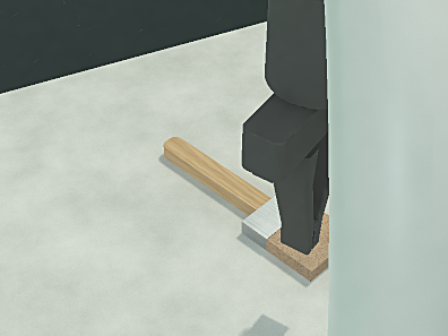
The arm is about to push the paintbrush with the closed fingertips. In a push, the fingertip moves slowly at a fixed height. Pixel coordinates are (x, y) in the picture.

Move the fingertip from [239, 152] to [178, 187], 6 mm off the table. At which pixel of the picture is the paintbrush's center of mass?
[265, 210]

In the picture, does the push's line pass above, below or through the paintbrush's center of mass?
Above it

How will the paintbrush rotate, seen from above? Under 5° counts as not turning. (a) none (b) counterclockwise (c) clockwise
b
